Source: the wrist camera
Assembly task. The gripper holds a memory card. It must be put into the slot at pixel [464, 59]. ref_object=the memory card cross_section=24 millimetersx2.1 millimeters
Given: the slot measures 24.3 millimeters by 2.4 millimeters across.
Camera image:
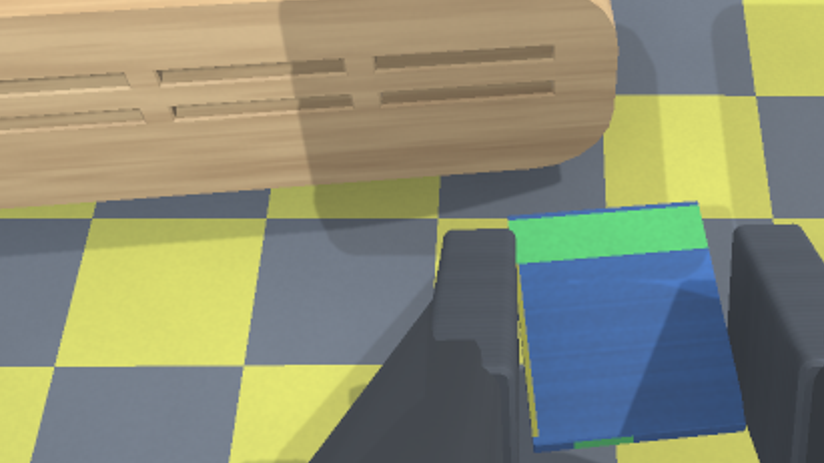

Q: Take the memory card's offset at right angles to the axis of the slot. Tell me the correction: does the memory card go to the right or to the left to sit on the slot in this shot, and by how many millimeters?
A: To the left, 15.3 millimeters
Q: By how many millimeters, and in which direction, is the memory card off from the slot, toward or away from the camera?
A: 0.8 mm away from the camera
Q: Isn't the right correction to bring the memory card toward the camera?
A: Yes
